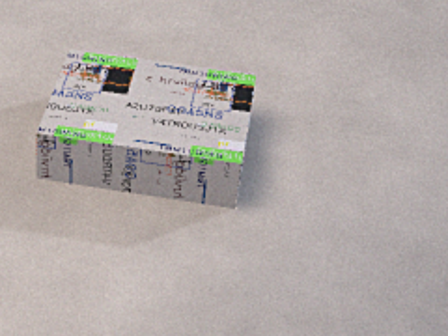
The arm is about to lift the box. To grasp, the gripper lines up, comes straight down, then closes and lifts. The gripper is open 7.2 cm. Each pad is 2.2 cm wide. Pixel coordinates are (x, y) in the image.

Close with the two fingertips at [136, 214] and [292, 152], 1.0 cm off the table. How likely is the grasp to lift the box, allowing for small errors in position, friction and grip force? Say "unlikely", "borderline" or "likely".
unlikely
